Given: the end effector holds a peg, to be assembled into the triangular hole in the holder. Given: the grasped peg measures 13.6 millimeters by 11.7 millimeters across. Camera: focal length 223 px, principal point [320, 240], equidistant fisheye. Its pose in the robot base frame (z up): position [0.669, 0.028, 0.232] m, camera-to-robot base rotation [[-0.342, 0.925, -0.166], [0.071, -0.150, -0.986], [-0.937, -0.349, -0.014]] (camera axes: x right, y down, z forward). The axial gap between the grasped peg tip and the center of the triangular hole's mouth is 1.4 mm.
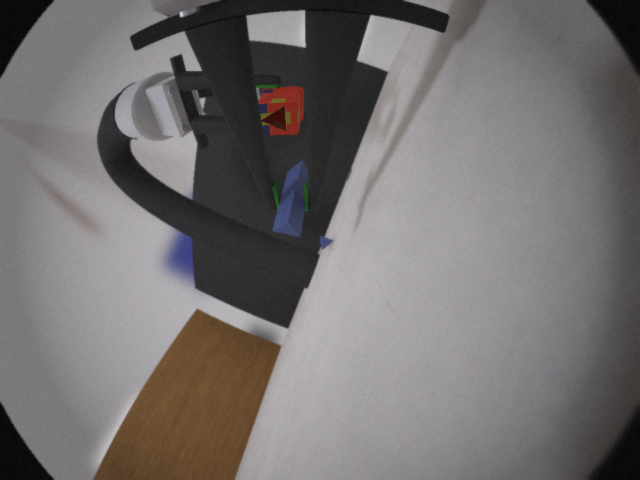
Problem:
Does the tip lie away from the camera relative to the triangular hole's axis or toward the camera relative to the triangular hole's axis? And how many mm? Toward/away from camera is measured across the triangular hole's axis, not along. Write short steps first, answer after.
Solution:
Tip at [300, 169], triangular hole at [277, 119]
Gap along the axis ≈ 1.4 mm
Pushed straight in, it lands at [300, 168]
Its miss has a component of 44.6 px away from the camera
Scale that way ≈ 1.62 px/mm
Offset = 44.6 / 1.62 = 27.5 mm
Final answer: away, 27.5 mm
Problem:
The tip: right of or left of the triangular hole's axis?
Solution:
right
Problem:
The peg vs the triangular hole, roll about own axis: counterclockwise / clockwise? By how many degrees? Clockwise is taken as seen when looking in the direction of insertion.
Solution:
counterclockwise, 20 deg
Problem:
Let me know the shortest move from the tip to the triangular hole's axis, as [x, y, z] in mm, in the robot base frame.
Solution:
[-8.4, 26.7, 15.2]
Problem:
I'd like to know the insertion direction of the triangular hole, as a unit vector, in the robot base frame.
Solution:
[-0.85, -0.43, 0.29]
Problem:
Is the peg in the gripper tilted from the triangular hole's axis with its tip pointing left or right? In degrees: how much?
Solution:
right, 5 deg
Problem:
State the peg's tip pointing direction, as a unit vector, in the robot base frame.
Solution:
[-0.94, -0.29, 0.20]
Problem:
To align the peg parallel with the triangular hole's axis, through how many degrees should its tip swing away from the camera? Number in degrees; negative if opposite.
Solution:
9
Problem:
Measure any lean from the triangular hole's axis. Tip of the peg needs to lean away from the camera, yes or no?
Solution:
Yes
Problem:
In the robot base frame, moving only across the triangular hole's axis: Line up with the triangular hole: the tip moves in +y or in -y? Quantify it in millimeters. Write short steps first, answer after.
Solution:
Move right ≈ -16.2 mm, along [-0.26, -0.14, -0.96]
Move away from the camera ≈ -27.5 mm, along [0.46, -0.89, 0.01]
y: -16.2 × -0.14 + -27.5 × -0.89 = 26.7 mm
Final answer: +y, 26.7 mm
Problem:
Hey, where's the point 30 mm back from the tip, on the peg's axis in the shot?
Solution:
[290, 214]
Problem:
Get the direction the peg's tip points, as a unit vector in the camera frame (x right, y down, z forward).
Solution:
[0.12, -0.89, 0.44]
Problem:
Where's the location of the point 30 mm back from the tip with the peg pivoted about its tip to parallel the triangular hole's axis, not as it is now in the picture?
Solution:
[297, 209]
